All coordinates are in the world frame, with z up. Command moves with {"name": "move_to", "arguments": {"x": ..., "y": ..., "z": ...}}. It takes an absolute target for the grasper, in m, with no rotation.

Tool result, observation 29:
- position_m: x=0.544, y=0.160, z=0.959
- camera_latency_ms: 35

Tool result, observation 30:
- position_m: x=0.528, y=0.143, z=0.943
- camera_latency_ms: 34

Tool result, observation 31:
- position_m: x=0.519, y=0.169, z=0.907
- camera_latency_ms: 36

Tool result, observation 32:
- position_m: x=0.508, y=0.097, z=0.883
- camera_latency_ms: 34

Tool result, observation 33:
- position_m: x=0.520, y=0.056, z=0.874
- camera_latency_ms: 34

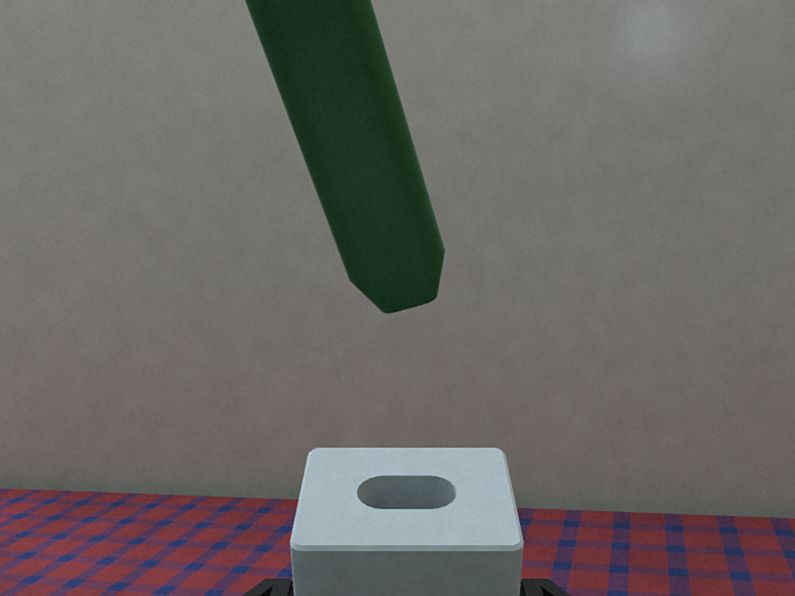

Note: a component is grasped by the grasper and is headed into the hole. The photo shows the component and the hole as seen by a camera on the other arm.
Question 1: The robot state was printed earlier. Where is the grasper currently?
x=0.520, y=0.056, z=0.874

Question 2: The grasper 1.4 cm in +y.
{"name": "move_to", "arguments": {"x": 0.520, "y": 0.070, "z": 0.874}}
